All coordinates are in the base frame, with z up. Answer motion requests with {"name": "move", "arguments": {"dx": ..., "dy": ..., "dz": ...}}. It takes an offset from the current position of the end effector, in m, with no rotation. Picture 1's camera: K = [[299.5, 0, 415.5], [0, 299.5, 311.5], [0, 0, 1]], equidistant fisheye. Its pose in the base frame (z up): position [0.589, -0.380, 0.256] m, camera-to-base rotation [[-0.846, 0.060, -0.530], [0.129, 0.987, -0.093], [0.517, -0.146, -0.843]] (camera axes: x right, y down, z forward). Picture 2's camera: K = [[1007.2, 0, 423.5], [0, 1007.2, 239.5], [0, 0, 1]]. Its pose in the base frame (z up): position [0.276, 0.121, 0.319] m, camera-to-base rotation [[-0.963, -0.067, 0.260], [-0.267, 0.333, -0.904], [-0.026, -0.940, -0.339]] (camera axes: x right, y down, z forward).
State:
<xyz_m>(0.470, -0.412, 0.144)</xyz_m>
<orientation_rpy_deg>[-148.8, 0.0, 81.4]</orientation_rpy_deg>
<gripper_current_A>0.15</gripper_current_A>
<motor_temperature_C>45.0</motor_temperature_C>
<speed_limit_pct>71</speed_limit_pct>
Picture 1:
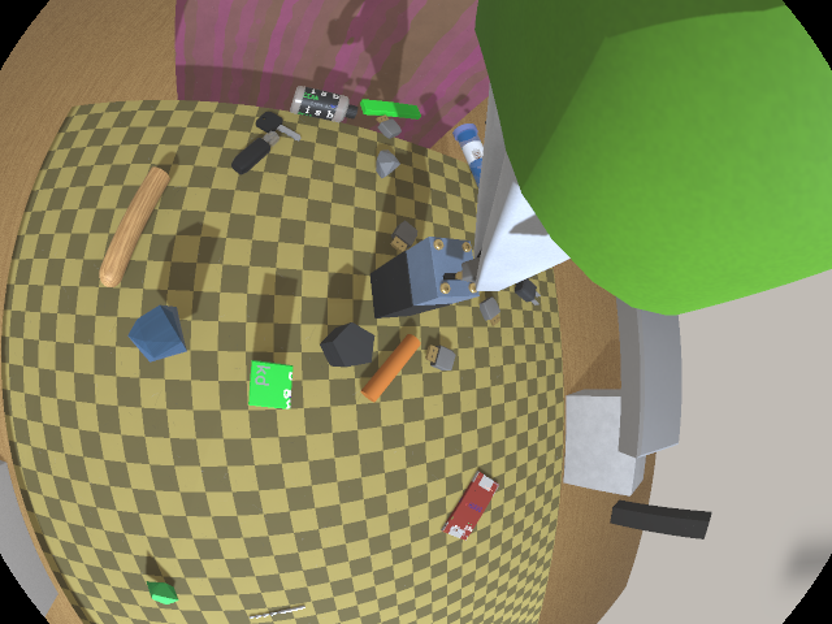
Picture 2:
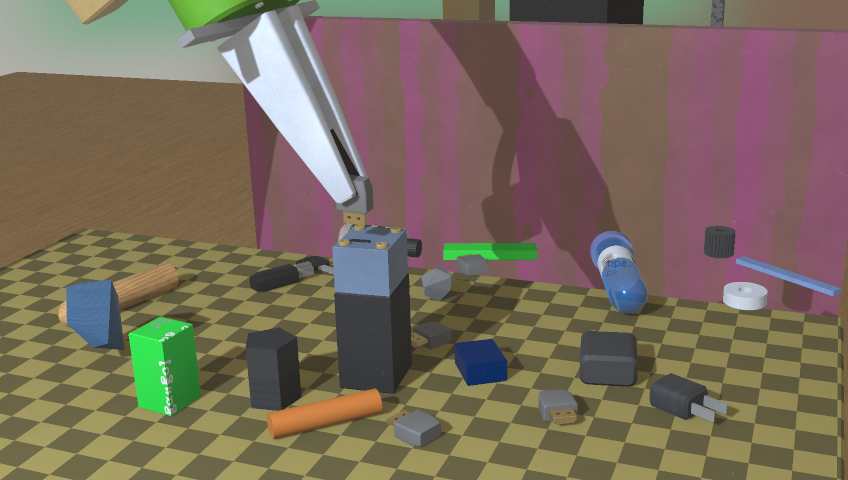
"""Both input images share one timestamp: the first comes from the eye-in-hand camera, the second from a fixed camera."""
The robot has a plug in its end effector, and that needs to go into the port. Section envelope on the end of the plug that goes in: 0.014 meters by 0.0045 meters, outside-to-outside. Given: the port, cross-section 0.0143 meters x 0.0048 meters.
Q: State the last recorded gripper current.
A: 0.15 A
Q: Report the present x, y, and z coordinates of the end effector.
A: (0.470, -0.412, 0.144)
